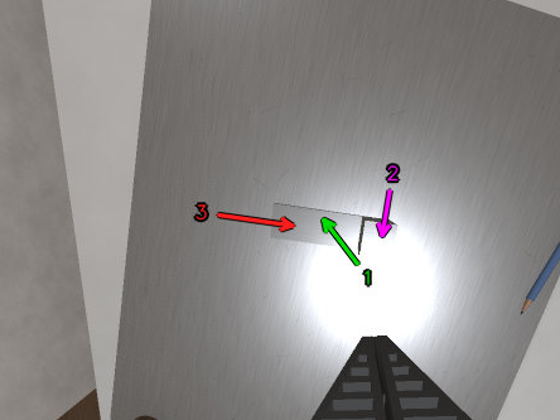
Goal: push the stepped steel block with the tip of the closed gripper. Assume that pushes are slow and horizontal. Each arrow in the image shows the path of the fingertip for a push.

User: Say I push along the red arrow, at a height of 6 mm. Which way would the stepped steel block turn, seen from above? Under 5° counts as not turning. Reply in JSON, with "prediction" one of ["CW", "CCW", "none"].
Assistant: {"prediction": "none"}
